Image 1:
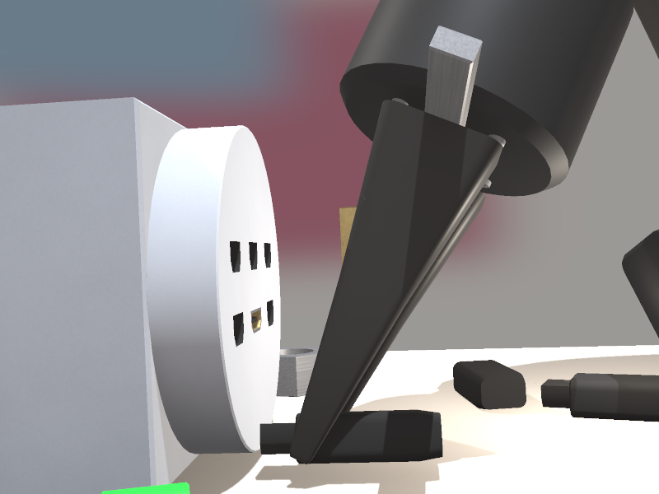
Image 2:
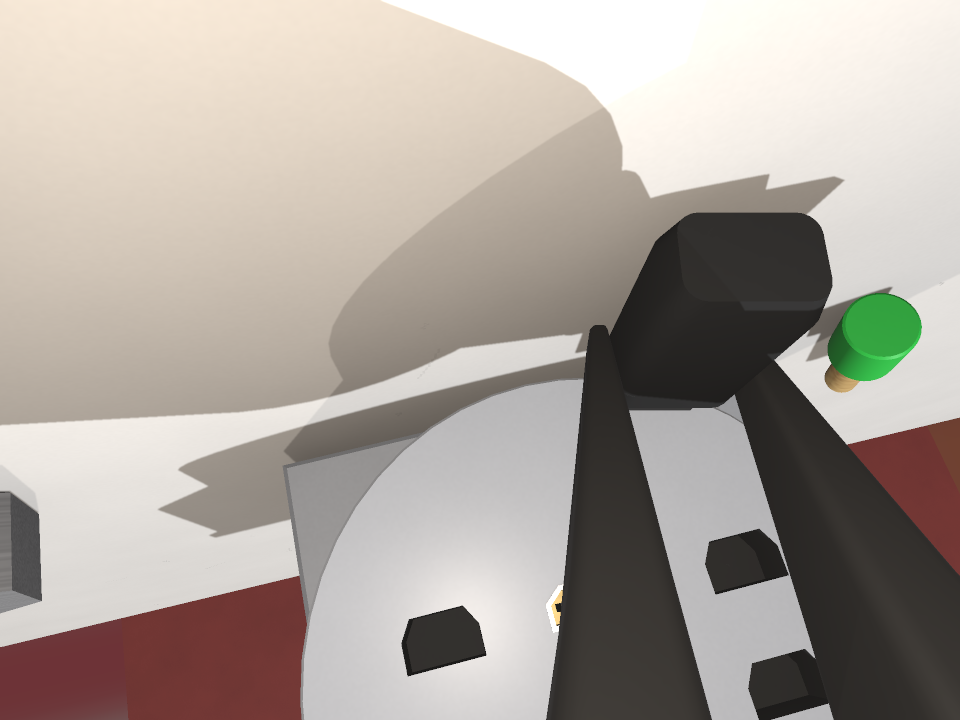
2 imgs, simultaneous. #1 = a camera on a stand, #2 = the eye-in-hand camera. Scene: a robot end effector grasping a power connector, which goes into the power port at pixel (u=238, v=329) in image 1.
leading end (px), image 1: [263, 439]
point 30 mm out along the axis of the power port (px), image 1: [351, 325]
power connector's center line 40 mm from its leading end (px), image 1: [410, 435]
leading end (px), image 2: [650, 389]
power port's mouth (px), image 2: [743, 559]
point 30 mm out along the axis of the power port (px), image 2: [828, 539]
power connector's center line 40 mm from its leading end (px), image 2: [729, 287]
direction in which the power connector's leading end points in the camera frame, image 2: [0.00, 0.35, 0.94]
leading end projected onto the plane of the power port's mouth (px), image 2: [645, 396]
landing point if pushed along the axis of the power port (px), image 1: [249, 439]

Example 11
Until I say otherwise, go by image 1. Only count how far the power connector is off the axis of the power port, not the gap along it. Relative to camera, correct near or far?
Near

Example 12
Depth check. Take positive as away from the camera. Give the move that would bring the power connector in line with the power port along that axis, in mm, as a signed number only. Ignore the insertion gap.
-11.8

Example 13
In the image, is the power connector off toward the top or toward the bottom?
Bottom

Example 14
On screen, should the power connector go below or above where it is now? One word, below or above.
above

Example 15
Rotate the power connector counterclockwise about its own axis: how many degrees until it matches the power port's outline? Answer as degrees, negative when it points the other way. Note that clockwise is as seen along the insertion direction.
13.8

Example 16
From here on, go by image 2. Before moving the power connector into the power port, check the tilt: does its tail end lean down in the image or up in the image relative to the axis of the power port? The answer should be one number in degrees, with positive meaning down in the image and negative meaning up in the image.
0.0
